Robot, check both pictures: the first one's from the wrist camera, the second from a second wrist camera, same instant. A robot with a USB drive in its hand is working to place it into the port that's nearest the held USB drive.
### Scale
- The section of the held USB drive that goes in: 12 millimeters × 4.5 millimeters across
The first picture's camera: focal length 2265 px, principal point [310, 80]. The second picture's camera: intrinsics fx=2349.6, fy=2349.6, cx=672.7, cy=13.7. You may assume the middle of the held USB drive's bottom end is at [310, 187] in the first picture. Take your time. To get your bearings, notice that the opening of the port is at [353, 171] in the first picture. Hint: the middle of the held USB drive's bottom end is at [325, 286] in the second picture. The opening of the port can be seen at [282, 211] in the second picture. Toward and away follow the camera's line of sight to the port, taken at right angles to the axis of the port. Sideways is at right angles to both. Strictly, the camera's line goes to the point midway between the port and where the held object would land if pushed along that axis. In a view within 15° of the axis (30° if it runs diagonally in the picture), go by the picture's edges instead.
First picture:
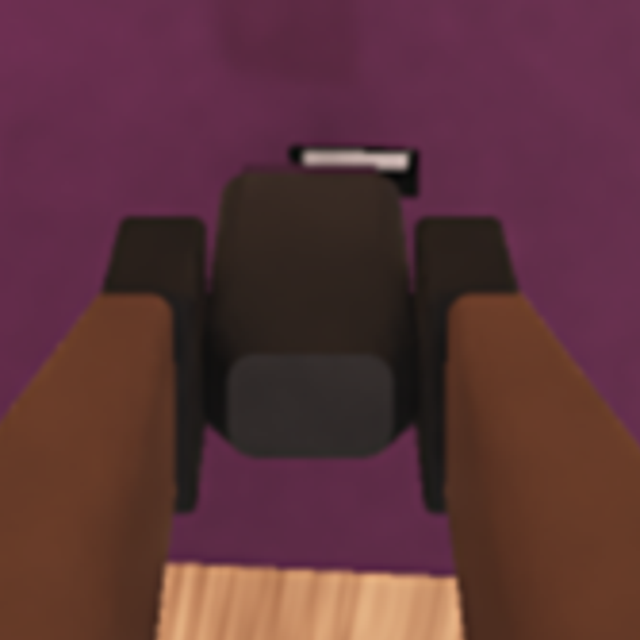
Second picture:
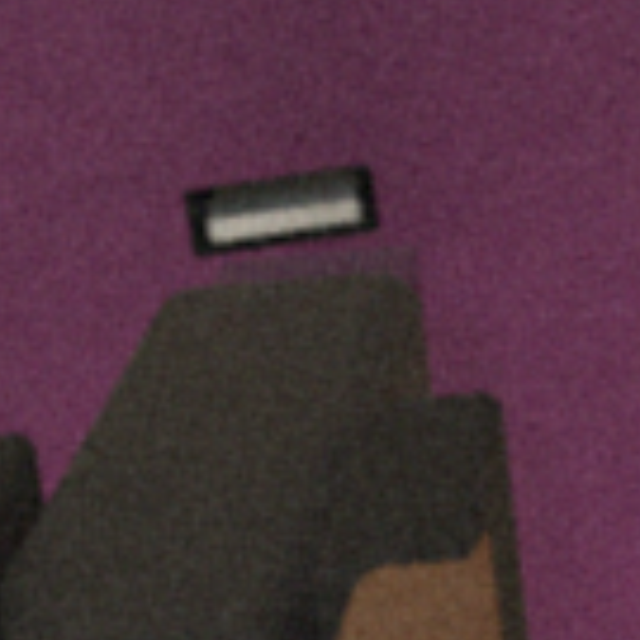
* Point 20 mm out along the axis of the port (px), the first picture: [323, 239]
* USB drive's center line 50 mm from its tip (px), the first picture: [310, 405]
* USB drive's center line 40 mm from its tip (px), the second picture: [201, 598]
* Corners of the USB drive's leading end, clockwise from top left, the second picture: [222, 260], [418, 242], [426, 312], [232, 329]
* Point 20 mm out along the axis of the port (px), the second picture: [279, 315]
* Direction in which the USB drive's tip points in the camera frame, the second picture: [-0.01, -0.24, 0.97]
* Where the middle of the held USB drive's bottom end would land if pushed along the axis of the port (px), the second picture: [323, 230]
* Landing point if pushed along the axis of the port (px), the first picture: [327, 152]
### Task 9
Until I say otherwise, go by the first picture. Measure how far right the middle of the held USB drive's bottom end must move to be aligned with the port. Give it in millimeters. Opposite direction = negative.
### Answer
3.0
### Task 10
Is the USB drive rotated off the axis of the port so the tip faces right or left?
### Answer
Left
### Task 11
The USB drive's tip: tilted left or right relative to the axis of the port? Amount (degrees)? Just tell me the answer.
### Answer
Left, 8°
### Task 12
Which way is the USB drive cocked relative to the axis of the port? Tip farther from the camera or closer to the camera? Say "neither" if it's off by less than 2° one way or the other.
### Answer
Farther
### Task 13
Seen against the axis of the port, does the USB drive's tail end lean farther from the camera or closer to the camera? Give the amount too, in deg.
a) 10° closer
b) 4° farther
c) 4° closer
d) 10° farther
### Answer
c
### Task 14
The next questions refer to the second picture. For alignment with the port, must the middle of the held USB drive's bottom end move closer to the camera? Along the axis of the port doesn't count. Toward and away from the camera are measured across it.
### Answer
Yes
